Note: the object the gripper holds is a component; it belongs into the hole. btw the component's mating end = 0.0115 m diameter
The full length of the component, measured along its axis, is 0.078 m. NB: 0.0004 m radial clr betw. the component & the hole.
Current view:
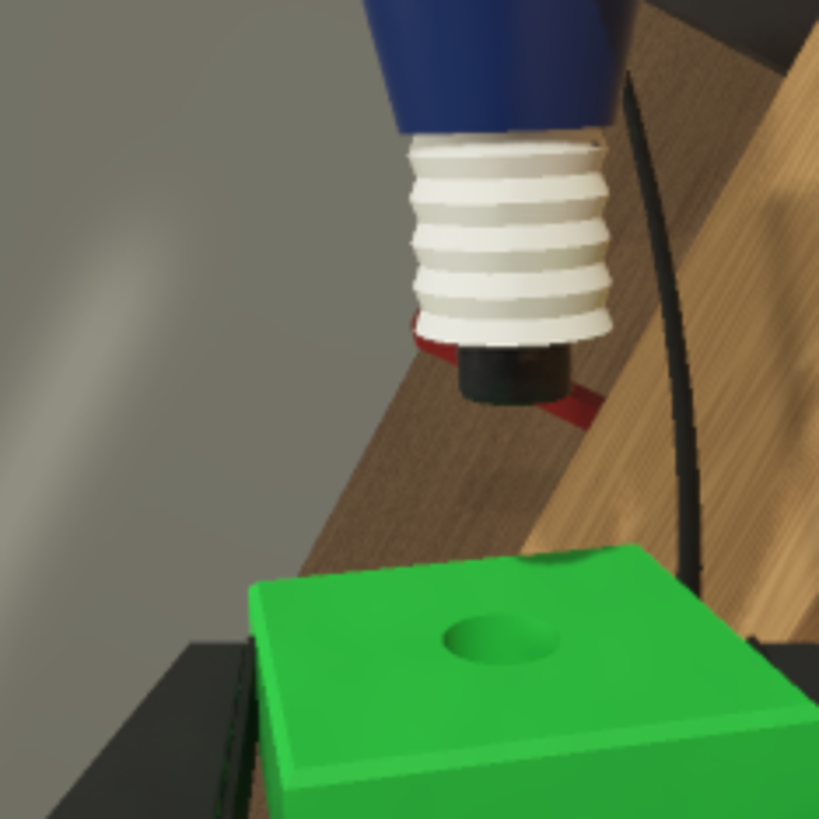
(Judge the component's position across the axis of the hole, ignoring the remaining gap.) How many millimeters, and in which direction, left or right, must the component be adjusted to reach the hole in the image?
2.3 mm, left
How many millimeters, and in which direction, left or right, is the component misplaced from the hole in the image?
2.3 mm, right
